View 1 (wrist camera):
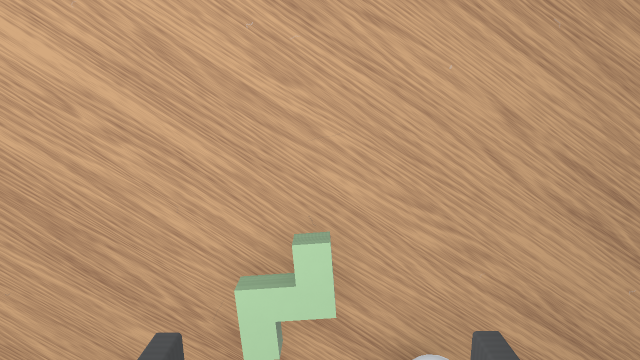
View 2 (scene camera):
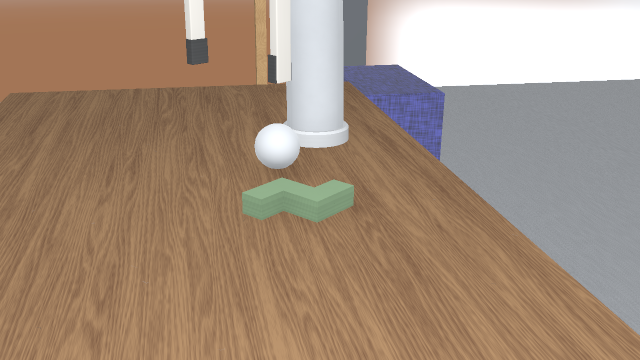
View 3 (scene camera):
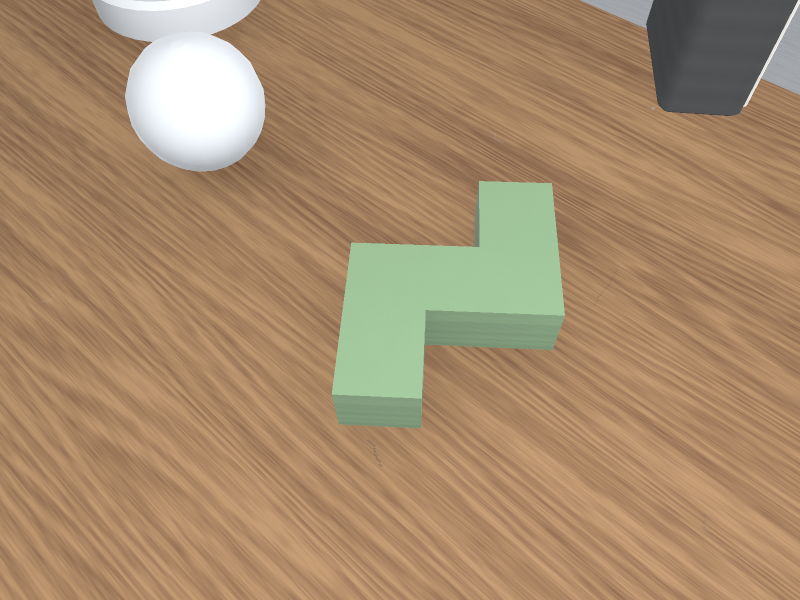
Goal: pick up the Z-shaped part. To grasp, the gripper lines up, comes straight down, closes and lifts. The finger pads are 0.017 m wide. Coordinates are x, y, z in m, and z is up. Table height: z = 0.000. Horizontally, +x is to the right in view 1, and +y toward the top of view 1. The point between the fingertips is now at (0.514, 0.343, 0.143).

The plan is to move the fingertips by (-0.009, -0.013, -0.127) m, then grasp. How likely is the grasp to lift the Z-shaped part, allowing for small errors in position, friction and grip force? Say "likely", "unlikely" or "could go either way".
likely

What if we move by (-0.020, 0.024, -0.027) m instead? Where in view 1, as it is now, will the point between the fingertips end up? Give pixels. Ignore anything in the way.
(280, 262)

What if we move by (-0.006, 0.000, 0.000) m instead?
(310, 354)

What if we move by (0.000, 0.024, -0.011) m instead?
(326, 280)

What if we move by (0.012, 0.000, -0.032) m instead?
(353, 307)

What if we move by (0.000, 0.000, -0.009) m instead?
(326, 339)

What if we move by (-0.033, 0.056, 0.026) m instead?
(205, 237)
